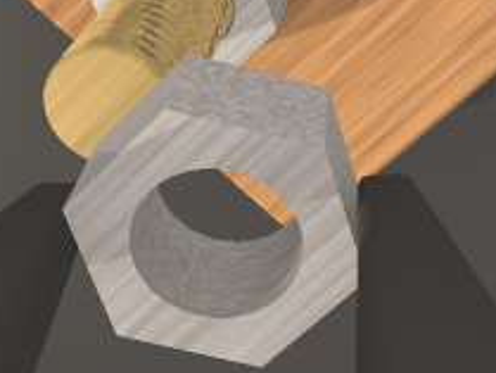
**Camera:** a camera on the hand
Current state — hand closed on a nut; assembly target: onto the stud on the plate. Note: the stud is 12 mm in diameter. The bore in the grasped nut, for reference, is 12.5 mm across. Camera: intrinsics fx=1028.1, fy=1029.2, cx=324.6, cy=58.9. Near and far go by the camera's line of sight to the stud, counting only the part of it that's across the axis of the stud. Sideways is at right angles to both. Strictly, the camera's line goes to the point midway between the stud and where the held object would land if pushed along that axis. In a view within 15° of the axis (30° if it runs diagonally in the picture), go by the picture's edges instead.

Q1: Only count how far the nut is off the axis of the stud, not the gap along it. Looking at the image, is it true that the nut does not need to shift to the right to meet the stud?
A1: Yes

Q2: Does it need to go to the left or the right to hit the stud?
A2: left

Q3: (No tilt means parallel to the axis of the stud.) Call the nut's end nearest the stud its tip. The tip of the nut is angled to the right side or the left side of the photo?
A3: It is angled to the left side.

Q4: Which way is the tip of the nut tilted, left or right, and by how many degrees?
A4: Left, 4 degrees

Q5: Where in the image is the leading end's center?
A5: [232, 175]

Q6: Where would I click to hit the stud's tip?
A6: [107, 108]

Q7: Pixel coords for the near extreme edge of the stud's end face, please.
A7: [133, 55]

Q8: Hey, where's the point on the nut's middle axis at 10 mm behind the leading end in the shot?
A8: [216, 244]

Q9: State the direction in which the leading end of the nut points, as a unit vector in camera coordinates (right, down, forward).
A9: [0.03, -0.39, 0.92]

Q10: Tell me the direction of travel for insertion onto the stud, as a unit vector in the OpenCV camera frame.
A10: [0.10, -0.38, 0.92]

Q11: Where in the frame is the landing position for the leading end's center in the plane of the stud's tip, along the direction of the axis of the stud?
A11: [246, 137]

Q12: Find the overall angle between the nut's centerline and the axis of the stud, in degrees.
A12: 4
